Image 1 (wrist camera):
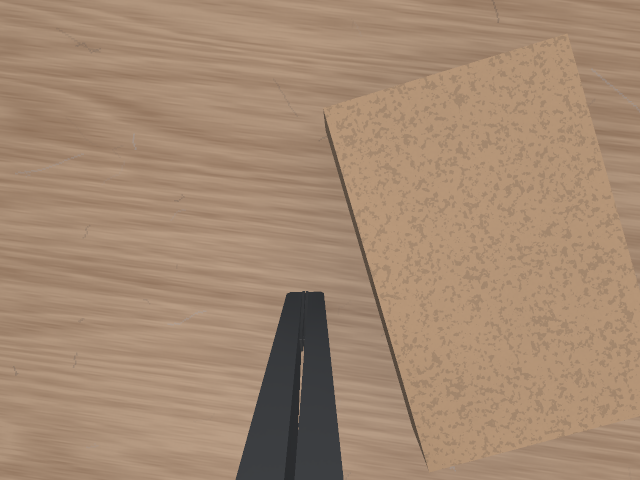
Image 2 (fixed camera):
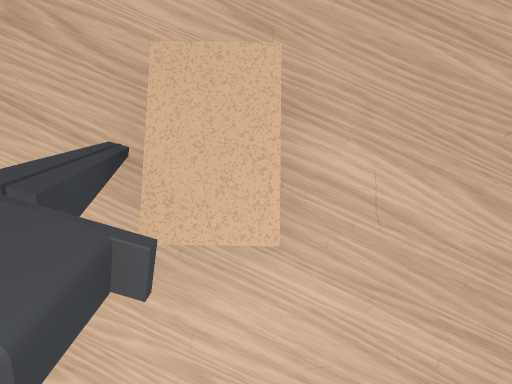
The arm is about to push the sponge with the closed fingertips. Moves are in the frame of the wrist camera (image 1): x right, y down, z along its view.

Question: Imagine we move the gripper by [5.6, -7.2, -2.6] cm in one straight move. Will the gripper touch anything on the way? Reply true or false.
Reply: true
